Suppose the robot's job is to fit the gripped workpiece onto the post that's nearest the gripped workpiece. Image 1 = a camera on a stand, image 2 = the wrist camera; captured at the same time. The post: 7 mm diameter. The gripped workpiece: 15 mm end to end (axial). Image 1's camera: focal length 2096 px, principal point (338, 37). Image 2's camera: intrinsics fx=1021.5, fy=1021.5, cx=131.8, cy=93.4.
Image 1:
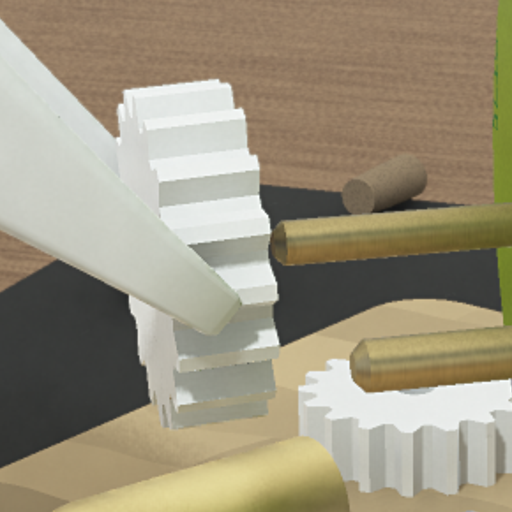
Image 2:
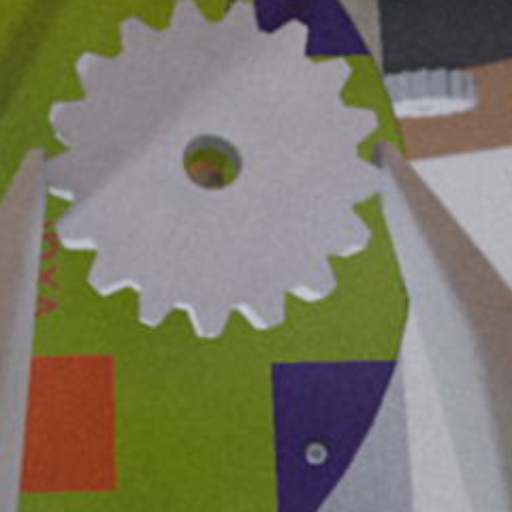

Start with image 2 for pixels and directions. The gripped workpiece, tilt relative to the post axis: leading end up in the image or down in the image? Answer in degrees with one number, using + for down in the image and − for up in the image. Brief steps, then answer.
Leading end at (207, 175)
10 mm back along its center line: (210, 165)
If it were straight, that would be at (213, 167)
The difference has a component of 2.5 px up in the image
At about 6.38 px/mm, that's 2.5 / 6.38 = 0.4 mm
Its rear end leans asin(0.4 / 10) = 2° that way, so its leading end points down in the image
Answer: 2

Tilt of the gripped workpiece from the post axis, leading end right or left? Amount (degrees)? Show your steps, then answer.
Leading end at (207, 175)
10 mm back along its center line: (210, 165)
If it were straight, that would be at (213, 167)
The difference has a component of 2.5 px left
At about 6.41 px/mm, that's 2.5 / 6.41 = 0.4 mm
Its rear end leans asin(0.4 / 10) = 2° that way, so its leading end points right
Answer: Right, 2°

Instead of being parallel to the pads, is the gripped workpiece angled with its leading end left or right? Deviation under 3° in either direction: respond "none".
none
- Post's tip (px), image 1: (272, 244)
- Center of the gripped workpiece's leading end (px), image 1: (239, 247)
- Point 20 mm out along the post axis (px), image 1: (142, 254)
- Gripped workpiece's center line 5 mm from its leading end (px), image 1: (207, 251)
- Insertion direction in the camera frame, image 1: [0.98, -0.06, 0.21]
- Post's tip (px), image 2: (204, 179)
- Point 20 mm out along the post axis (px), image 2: (216, 163)
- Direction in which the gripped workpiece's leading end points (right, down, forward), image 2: [0.01, 0.24, 0.97]
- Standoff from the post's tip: 5.2 mm
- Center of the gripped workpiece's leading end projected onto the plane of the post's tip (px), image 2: (204, 179)
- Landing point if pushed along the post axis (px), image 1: (272, 244)

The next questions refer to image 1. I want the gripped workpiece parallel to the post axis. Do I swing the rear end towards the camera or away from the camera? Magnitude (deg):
Away, 1°

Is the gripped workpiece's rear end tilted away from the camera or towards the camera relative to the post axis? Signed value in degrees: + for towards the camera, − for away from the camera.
1
